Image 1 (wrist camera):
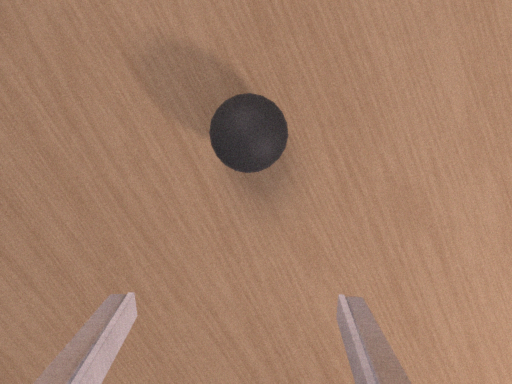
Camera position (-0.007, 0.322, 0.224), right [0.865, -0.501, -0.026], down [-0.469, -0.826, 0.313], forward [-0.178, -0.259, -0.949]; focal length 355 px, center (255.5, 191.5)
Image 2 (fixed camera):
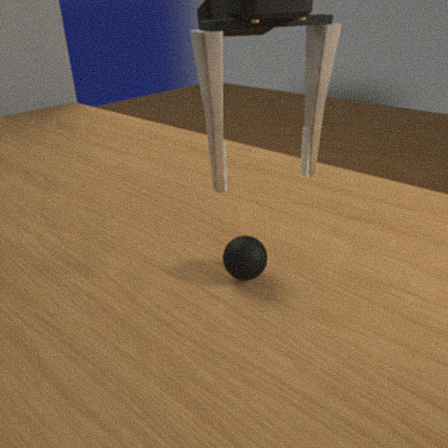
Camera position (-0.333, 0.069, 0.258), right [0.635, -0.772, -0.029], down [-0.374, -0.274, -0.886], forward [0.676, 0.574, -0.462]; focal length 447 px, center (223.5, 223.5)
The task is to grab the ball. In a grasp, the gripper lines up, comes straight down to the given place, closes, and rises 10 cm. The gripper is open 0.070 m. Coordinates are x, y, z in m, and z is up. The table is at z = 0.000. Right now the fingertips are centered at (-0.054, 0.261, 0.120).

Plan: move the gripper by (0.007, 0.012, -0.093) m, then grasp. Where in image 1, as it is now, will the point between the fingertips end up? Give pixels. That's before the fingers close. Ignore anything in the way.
(248, 187)

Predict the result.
The fingers miss it, and close on air.

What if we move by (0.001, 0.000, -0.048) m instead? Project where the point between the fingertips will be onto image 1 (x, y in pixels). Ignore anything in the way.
(246, 242)

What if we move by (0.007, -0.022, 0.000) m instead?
(282, 341)
